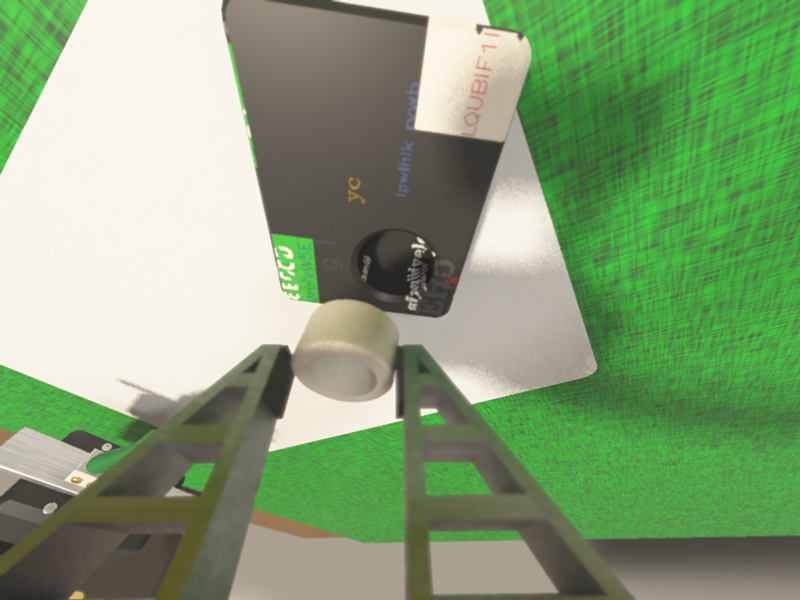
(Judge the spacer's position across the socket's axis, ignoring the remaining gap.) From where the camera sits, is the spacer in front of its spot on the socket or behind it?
behind
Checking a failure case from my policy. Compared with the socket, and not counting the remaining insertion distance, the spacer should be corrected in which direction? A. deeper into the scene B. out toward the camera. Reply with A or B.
B
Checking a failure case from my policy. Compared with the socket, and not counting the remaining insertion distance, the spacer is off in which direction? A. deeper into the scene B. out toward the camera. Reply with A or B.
A
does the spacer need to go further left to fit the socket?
no
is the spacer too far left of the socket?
yes
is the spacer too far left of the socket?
yes
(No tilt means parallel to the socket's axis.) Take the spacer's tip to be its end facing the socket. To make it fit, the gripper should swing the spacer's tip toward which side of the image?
Left
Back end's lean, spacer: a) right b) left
b
